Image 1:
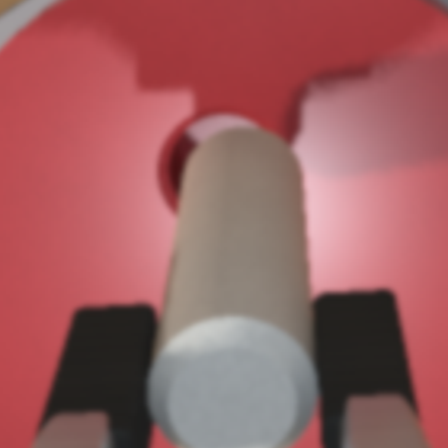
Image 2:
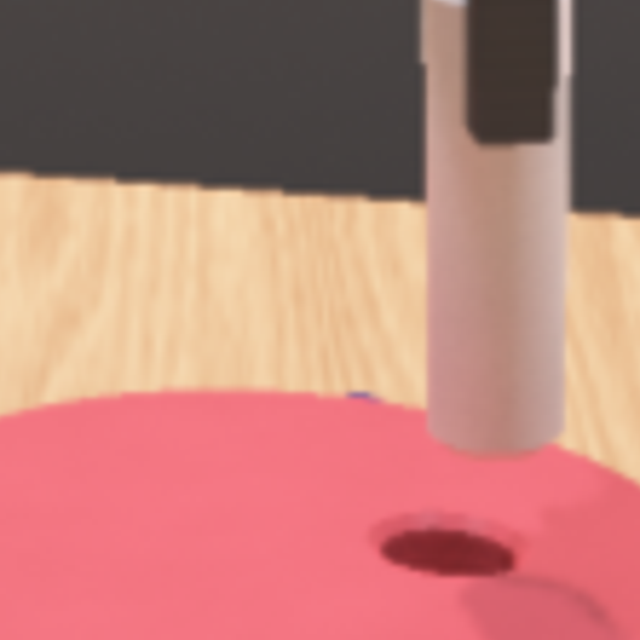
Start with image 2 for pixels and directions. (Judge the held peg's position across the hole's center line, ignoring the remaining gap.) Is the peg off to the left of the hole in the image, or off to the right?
It's off to the right.
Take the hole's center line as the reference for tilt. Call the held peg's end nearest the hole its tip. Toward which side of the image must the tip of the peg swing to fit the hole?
Left
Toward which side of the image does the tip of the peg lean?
Right
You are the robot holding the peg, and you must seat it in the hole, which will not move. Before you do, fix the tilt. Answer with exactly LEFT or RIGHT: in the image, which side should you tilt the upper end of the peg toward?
RIGHT
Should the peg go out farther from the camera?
Yes
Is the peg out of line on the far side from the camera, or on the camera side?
On the camera side, 2.8 mm.
